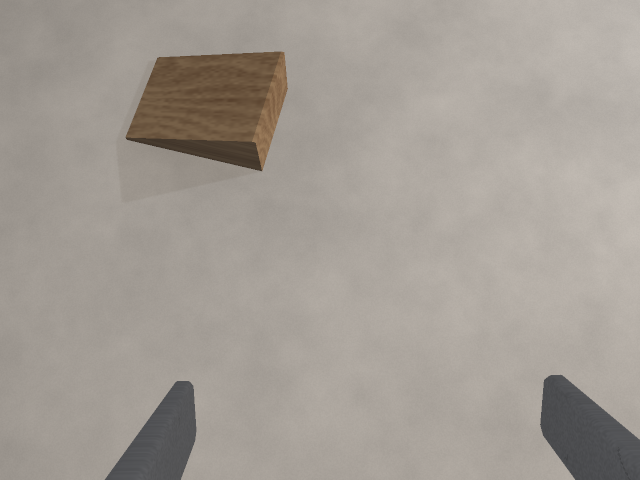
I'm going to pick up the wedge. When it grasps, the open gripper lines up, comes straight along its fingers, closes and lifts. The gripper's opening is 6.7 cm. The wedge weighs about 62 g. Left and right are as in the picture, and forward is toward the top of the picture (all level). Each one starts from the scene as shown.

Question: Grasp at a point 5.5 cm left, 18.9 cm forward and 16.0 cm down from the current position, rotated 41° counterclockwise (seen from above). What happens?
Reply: It slips out of the fingers as they lift.

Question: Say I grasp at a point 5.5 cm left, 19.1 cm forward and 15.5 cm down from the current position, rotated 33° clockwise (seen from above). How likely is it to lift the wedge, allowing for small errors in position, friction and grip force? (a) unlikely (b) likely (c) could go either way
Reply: a

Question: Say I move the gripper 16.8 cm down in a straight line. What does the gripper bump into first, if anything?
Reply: Nothing

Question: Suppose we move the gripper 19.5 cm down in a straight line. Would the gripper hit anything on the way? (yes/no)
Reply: yes

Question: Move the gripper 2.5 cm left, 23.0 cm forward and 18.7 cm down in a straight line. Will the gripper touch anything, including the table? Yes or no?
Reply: Yes
